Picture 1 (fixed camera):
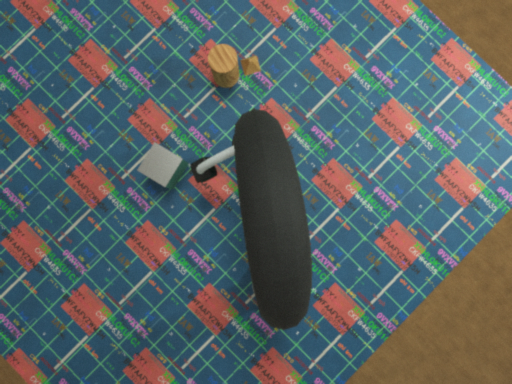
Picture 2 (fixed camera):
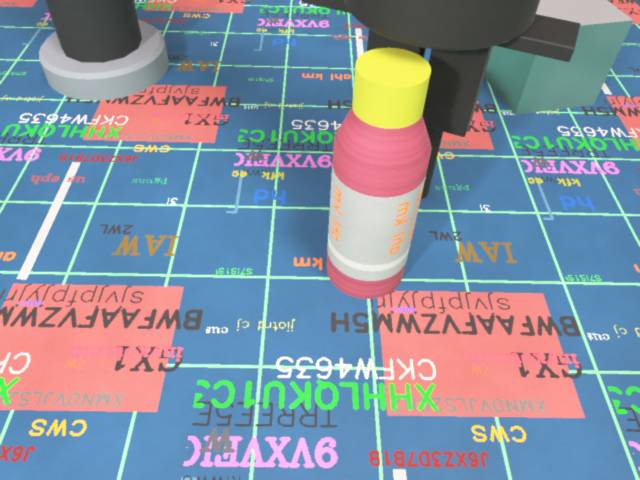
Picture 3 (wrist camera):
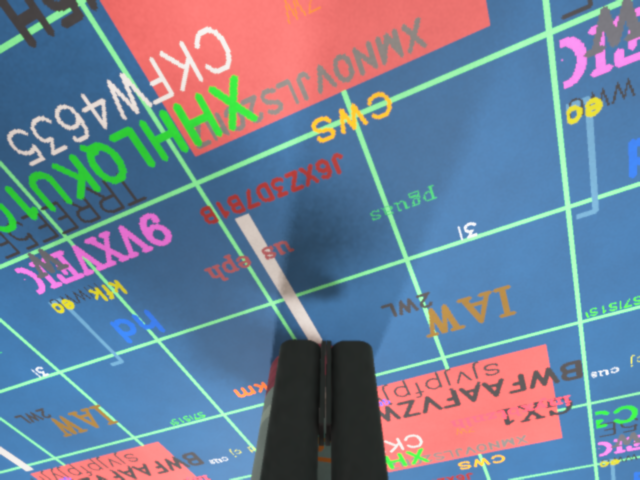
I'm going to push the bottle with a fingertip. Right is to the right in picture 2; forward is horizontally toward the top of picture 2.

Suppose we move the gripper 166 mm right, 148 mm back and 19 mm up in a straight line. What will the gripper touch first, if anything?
Nothing
